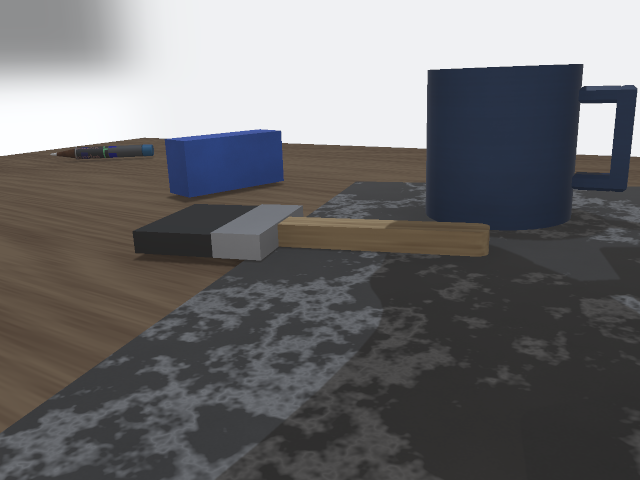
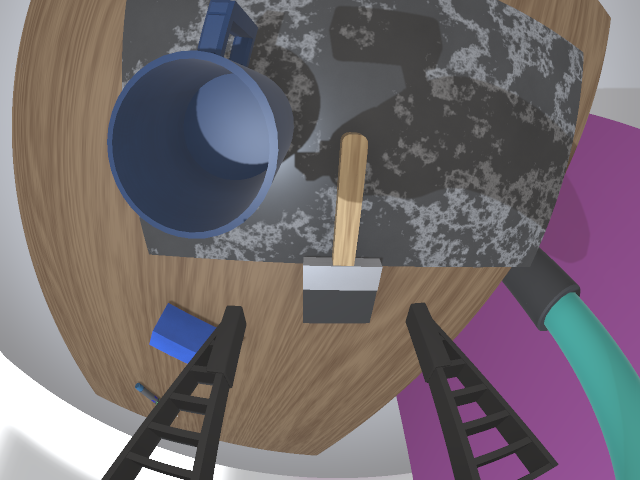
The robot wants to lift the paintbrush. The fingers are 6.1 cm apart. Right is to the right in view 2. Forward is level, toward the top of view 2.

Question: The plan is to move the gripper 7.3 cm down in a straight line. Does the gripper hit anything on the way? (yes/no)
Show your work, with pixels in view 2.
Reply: Path of the gripper's tip: [327, 316] to [321, 225]
Height above the table: 12.6 cm to 5.2 cm
Nothing is in the way.
Answer: no
